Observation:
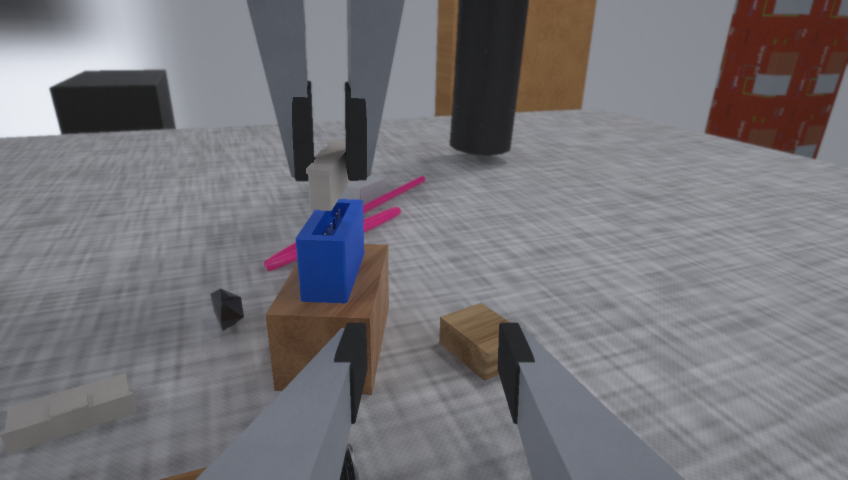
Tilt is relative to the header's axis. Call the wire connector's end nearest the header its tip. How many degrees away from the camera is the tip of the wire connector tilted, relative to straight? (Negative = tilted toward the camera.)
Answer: 3°

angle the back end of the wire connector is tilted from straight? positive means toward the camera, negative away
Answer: +3°

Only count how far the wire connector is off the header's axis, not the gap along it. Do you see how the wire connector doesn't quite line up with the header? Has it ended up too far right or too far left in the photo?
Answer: It's ended up too far right.

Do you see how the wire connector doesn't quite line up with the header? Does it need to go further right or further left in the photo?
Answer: It needs to go further left.

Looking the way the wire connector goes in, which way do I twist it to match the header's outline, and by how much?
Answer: Counterclockwise, 3°

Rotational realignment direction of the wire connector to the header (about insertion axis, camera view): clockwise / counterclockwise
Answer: counterclockwise

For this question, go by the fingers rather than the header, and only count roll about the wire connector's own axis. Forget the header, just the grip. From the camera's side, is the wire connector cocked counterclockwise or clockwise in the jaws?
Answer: clockwise

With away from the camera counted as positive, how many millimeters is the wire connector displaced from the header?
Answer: -5.2 mm

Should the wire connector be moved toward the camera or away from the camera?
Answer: away from the camera

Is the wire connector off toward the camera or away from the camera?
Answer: toward the camera
